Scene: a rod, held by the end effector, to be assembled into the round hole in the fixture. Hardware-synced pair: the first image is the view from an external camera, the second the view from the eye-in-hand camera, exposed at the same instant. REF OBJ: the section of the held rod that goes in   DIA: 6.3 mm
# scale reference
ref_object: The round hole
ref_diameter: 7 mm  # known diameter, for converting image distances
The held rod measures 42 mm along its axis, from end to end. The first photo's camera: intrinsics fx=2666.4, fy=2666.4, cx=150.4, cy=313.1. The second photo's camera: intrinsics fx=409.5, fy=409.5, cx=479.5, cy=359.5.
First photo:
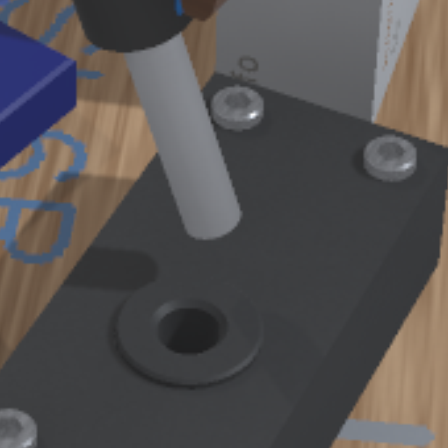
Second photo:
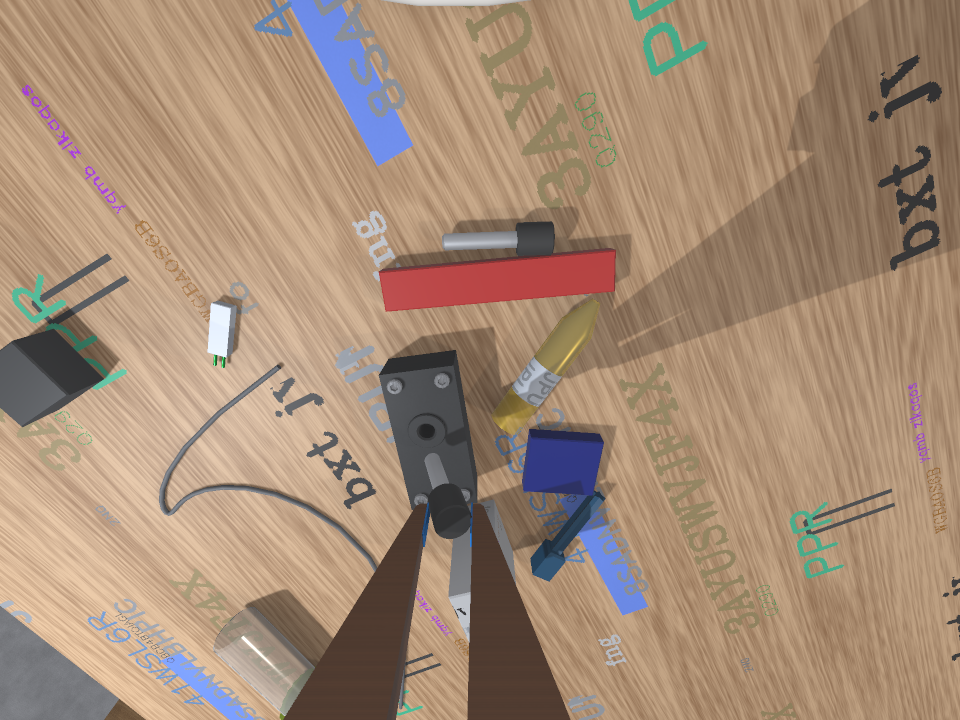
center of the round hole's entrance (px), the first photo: (188, 326)
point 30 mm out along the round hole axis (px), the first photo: (192, 119)
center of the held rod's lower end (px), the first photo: (215, 225)
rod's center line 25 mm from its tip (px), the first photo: (152, 44)
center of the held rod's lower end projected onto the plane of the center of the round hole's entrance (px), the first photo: (213, 268)
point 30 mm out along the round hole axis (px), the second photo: (416, 476)
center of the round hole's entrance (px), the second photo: (426, 431)

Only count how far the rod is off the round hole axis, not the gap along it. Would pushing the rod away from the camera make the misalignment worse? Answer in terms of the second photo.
Yes
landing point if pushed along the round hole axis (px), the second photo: (433, 449)
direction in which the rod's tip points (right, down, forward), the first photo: [0.27, 0.72, 0.64]

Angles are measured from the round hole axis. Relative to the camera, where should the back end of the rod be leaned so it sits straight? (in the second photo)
Away from the camera

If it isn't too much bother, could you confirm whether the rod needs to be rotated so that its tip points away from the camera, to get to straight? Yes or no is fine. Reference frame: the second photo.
No
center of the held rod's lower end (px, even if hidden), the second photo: (431, 458)

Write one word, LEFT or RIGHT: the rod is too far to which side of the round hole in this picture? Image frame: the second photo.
RIGHT

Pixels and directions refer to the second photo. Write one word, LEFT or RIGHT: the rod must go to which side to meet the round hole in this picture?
LEFT
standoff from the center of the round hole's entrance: 7 mm

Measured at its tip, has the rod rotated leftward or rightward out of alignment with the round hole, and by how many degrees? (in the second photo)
Leftward, 14°
